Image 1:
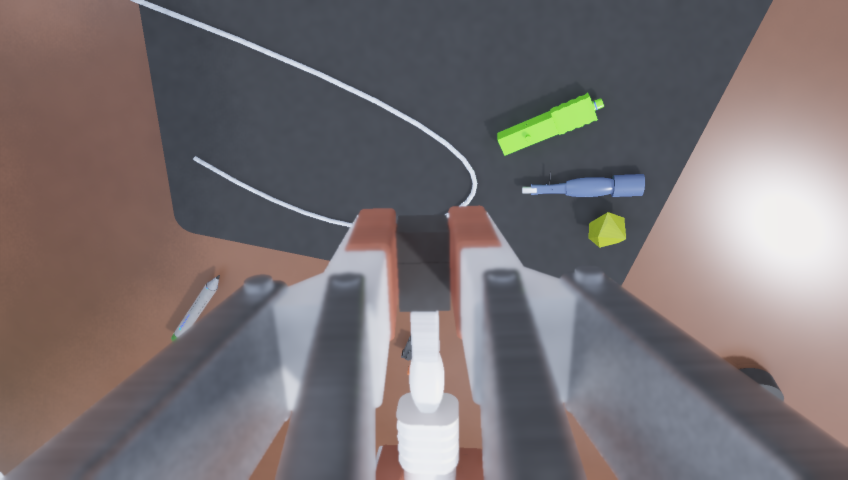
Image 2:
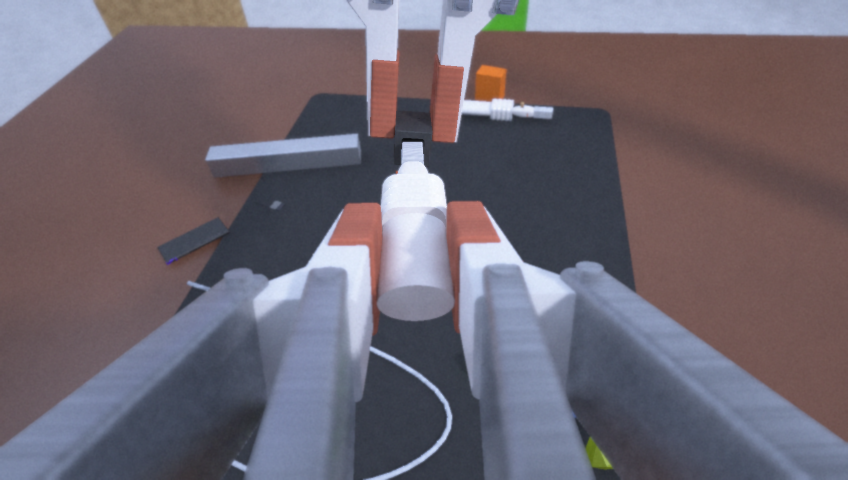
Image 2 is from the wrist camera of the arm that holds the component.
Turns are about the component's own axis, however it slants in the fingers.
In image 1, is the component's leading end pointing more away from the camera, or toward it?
Toward
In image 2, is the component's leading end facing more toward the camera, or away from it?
Away
